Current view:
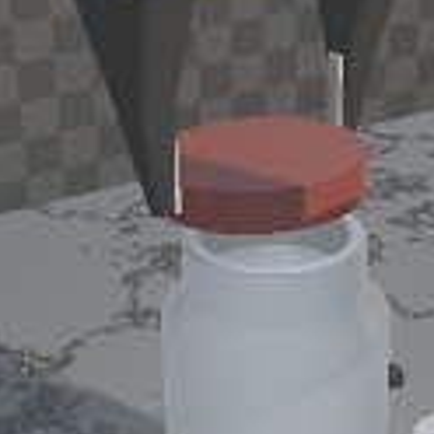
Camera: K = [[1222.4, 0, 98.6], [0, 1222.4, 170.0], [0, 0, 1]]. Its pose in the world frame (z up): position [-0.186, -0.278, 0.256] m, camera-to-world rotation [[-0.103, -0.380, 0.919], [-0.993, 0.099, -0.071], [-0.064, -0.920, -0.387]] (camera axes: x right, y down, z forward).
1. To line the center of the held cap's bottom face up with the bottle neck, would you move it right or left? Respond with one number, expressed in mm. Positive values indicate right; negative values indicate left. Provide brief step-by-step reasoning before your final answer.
Lower end at (258, 192), bottle neck at (273, 232)
Gap along the axis ≈ 12.6 mm
Pushed straight on, it lands at (259, 234)
Its miss has a component of 14.2 px left
Scale that way ≈ 3.74 px/mm
Offset = 14.2 / 3.74 = 3.8 mm
Final answer: +3.8

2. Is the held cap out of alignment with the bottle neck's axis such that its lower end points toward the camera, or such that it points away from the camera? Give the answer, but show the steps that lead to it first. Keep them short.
If it were straight, the held cap would be seen about 66° from end-on
It's seen about 68° from end-on
Its tail end leans 68 - 66 = 2° away from the camera, so its lower end points toward the camera
Final answer: toward

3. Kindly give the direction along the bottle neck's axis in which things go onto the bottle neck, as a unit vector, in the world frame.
[0.00, 0.00, -1.00]

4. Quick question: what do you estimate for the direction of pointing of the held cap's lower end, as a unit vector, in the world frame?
[-0.05, -0.03, -1.00]

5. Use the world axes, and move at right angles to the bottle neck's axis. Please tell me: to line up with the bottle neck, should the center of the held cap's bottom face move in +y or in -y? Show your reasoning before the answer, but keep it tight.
Move right ≈ 3.8 mm, along [-0.22, -0.98, 0.00]
Move away from the camera ≈ 1.6 mm, along [0.98, -0.22, 0.00]
y: 3.8 × -0.98 + 1.6 × -0.22 = -4.1 mm
Final answer: -y

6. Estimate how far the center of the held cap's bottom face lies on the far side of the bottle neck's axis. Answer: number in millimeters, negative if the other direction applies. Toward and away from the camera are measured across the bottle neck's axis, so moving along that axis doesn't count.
-1.6

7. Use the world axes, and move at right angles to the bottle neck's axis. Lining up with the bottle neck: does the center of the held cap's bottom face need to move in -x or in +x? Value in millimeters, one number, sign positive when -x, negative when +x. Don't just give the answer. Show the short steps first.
Move right ≈ 3.8 mm, along [-0.22, -0.98, 0.00]
Move away from the camera ≈ 1.6 mm, along [0.98, -0.22, 0.00]
x: 3.8 × -0.22 + 1.6 × 0.98 = 0.7 mm
Final answer: -0.7
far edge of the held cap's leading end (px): (258, 155)
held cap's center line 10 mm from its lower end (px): (256, 156)
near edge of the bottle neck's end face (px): (274, 273)
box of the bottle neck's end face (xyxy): [185, 195, 364, 273]
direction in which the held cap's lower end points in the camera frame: [0.10, 0.93, 0.34]
